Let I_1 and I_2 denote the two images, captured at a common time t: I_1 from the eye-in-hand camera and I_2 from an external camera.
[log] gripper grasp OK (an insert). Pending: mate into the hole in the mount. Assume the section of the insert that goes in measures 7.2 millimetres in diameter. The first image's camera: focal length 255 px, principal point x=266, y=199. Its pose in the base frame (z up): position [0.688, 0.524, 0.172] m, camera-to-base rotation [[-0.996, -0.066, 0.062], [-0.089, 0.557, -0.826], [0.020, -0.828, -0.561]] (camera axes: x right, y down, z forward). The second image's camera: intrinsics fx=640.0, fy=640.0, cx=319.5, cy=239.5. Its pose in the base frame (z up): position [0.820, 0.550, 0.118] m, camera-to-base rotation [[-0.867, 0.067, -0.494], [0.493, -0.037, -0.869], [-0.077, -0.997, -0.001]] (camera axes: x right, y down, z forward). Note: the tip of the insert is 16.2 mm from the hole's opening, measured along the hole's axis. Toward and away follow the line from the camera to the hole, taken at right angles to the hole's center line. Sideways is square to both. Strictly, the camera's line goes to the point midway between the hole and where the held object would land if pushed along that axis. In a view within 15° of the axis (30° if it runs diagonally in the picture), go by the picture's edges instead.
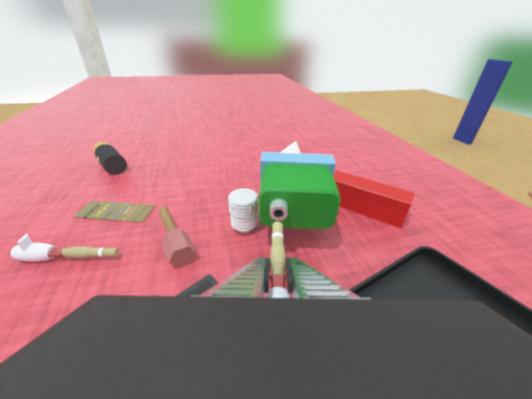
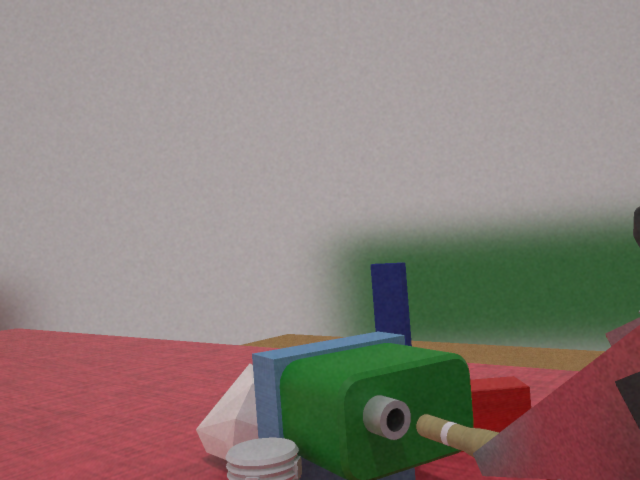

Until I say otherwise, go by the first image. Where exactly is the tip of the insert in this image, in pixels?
x=277, y=225
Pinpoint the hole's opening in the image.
x=278, y=213
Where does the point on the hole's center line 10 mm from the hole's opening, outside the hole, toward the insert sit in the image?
x=278, y=221
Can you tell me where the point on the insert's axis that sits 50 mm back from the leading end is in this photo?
x=278, y=284
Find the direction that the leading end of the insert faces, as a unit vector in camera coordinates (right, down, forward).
[0.03, -0.59, 0.81]
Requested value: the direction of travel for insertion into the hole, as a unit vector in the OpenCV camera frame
[0.05, -0.56, 0.83]
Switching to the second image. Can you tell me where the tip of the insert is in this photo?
x=424, y=425
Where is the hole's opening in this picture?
x=395, y=419
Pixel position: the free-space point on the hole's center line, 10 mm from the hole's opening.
x=414, y=425
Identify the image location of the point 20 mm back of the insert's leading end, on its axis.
x=469, y=440
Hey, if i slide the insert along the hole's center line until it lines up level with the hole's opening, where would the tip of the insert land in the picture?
x=393, y=415
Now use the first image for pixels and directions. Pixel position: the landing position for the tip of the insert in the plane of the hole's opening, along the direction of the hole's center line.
x=277, y=211
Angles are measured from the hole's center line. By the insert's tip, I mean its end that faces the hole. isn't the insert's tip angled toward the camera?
yes
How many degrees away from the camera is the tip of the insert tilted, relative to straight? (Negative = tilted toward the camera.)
-2°
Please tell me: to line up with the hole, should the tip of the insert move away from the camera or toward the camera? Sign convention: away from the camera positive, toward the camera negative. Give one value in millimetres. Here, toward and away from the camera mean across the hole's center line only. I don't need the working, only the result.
+1.7
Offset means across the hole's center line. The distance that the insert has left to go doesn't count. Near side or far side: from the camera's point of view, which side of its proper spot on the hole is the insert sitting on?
Near side
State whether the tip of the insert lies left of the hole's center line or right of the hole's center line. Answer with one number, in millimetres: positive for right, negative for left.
-0.6
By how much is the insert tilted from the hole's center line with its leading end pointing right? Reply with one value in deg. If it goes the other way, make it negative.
-1
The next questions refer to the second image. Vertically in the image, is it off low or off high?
High
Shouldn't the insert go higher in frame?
No
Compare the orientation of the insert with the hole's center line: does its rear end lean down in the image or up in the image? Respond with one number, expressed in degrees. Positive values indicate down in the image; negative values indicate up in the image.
+1
